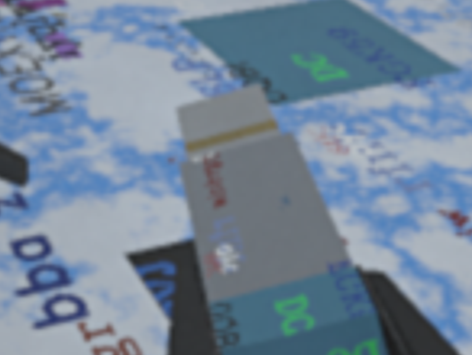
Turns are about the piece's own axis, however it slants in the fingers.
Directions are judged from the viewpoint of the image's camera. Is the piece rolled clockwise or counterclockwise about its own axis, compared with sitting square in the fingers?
counterclockwise
